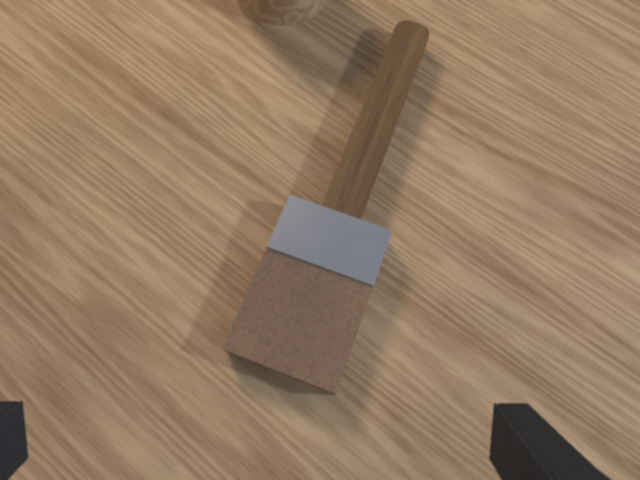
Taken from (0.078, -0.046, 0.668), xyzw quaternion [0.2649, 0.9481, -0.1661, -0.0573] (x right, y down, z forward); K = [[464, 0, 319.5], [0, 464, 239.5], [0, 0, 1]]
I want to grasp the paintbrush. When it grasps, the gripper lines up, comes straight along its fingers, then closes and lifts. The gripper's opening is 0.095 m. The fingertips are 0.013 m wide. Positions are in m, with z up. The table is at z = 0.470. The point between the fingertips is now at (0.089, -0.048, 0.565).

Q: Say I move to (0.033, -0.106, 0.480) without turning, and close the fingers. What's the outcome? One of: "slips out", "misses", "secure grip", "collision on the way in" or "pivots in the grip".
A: secure grip
